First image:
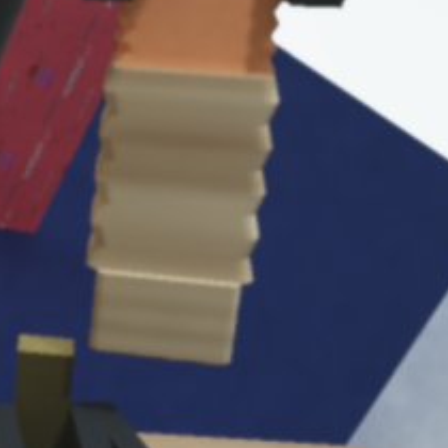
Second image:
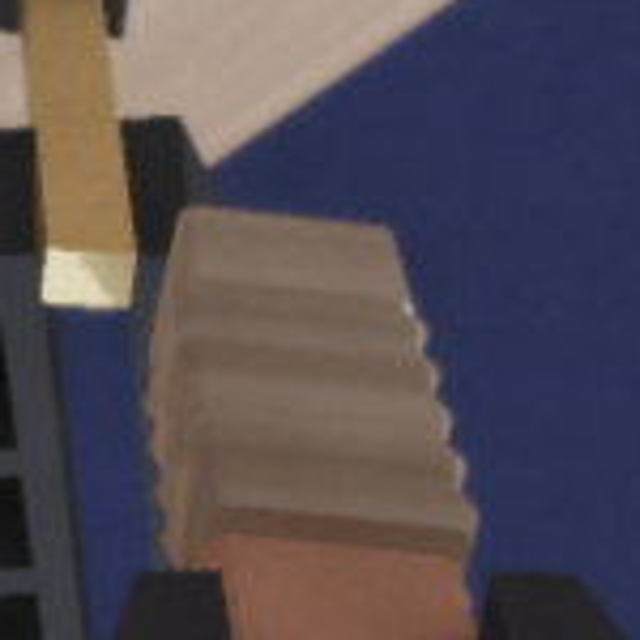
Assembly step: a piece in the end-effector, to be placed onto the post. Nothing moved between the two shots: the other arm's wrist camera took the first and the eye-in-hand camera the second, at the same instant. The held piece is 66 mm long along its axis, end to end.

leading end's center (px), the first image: (158, 334)
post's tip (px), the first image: (46, 345)
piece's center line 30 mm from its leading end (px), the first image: (192, 54)
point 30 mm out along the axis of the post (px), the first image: (70, 69)
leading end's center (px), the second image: (267, 291)
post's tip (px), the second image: (88, 278)
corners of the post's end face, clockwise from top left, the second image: (47, 249), (136, 255), (128, 306), (41, 301)
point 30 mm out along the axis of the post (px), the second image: (119, 570)
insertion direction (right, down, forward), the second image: [0.04, -0.56, 0.83]
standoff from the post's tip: 1.9 mm
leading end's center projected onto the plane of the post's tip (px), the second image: (264, 275)
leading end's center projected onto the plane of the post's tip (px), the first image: (156, 351)
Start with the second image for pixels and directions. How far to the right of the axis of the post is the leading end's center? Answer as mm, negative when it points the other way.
+11.4
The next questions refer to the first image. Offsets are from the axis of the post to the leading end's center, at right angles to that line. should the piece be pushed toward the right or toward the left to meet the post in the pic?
toward the left
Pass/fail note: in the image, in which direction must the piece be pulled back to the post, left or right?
Left
